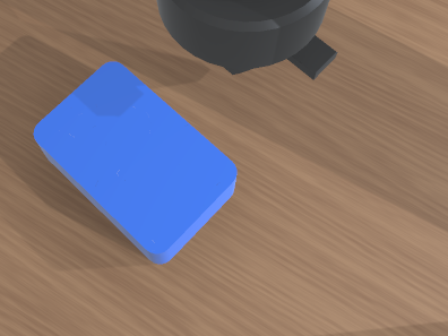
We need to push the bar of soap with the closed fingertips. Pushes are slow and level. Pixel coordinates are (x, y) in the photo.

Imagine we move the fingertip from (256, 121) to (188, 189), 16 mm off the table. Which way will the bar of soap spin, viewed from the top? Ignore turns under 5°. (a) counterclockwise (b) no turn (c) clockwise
c
